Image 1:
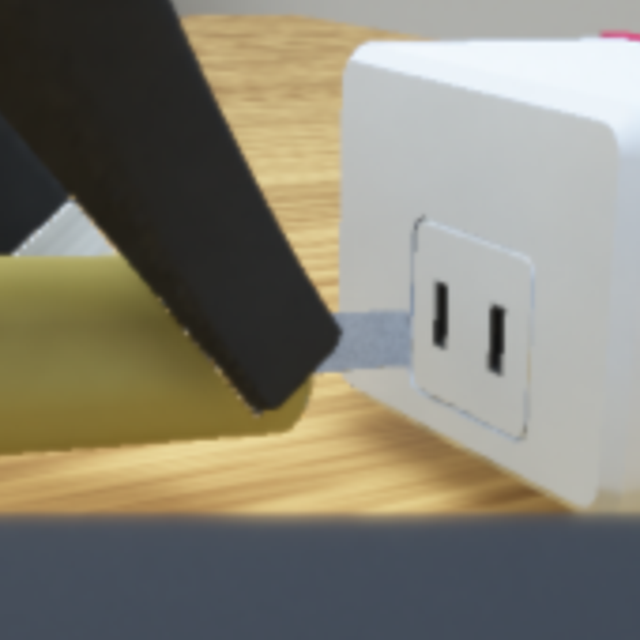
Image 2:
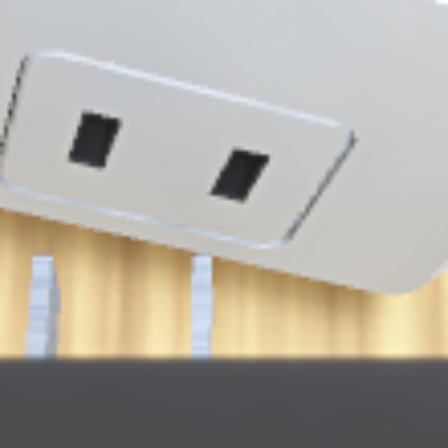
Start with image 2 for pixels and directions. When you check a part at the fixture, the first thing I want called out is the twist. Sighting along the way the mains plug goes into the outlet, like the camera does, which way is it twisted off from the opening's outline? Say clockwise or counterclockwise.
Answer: counterclockwise
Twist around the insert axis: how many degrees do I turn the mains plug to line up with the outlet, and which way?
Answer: 17°, clockwise
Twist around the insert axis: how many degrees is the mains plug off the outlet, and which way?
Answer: 17°, counterclockwise
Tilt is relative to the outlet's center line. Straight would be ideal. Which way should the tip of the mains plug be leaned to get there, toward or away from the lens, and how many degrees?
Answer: Toward the lens, 4°
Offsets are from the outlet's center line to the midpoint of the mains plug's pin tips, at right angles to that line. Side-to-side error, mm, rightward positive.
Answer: -2.1 mm
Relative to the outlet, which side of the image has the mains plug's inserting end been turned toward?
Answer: Left
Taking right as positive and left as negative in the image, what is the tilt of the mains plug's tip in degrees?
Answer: -5°
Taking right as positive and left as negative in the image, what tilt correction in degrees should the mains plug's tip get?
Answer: 5°
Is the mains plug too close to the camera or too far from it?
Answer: Too far
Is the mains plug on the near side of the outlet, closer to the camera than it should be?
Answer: No
